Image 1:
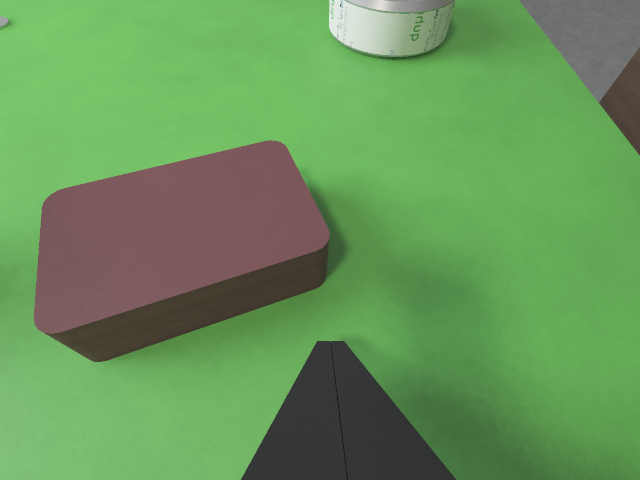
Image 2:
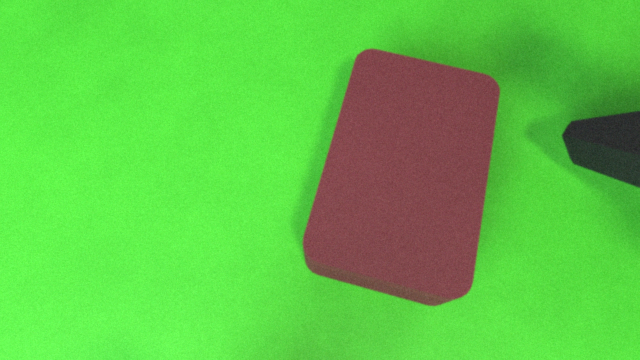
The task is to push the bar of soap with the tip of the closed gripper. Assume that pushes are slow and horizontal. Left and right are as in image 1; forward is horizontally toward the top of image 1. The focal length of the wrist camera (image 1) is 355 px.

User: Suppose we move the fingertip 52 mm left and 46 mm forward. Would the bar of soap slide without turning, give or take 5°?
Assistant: Yes.
